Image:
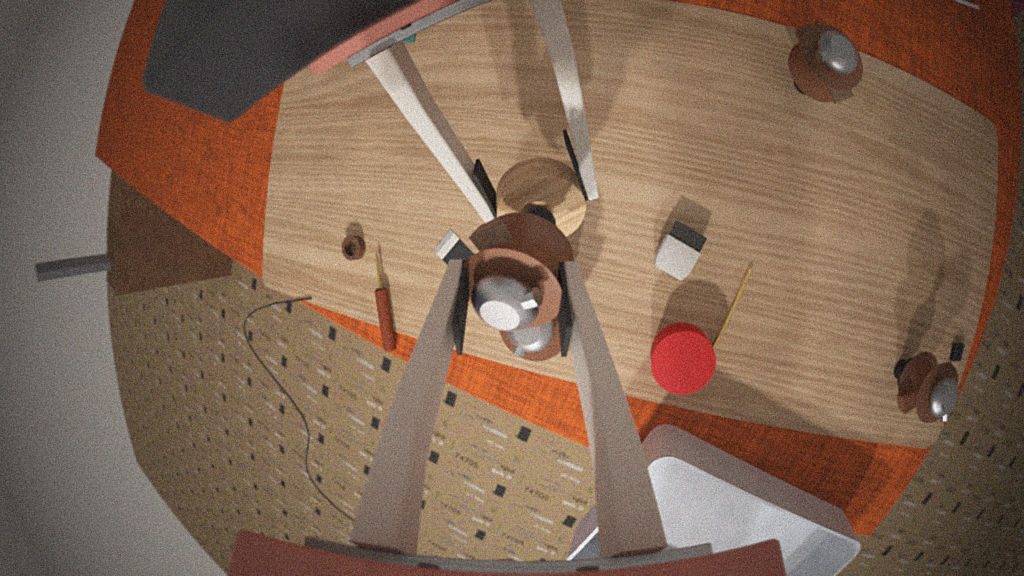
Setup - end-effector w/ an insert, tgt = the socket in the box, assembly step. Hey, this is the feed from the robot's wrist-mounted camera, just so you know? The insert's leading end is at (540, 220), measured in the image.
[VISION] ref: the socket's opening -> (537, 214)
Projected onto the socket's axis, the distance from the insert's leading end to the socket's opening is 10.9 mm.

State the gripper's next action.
Swing the insert's back end 18 degrees right and 10 degrees away from the camera, pivoting on its tip. Shift the insert 0.1 cm left and 0.5 cm away from the camera. Then slide it straight in.

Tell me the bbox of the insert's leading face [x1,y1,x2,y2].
[524, 206, 555, 233]

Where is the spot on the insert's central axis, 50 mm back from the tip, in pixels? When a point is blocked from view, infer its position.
(512, 285)

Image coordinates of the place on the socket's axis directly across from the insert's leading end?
(539, 228)

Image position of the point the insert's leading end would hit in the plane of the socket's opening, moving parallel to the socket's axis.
(538, 207)
